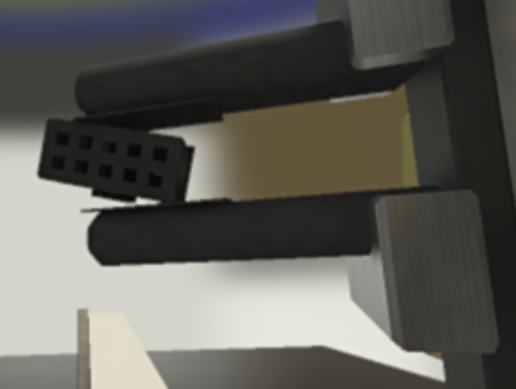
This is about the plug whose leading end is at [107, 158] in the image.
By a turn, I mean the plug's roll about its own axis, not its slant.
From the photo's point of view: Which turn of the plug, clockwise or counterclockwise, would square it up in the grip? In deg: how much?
16 degrees counterclockwise
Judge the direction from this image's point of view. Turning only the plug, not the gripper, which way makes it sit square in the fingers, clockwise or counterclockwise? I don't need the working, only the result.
Counterclockwise
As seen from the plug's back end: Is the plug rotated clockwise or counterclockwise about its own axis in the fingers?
Counterclockwise
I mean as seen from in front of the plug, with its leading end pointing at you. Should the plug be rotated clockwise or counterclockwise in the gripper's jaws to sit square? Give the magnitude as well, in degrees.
16 degrees counterclockwise
